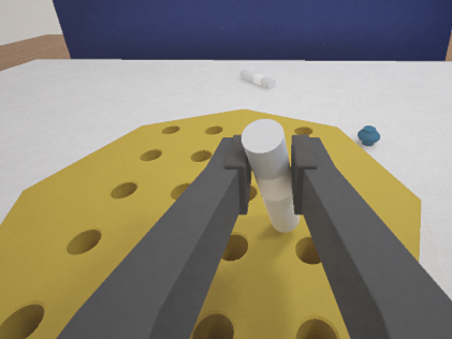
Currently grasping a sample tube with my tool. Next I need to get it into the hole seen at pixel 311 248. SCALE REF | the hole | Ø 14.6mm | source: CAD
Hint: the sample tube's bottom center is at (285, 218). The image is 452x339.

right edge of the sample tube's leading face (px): (298, 218)
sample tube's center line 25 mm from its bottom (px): (278, 193)
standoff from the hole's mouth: 0.69 cm
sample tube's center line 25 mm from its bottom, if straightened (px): (284, 176)
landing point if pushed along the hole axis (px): (285, 228)
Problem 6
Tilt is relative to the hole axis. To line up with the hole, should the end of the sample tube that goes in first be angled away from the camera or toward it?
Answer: toward
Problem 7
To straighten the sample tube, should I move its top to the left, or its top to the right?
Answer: Top to the right
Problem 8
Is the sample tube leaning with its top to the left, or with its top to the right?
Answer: Top to the left
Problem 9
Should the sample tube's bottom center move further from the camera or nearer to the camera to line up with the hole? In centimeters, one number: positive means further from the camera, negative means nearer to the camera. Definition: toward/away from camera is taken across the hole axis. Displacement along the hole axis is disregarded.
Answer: -1.06
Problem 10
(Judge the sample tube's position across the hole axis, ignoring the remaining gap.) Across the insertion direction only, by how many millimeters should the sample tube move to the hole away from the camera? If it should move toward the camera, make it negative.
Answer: -10.6 mm
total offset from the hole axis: 1.63 cm
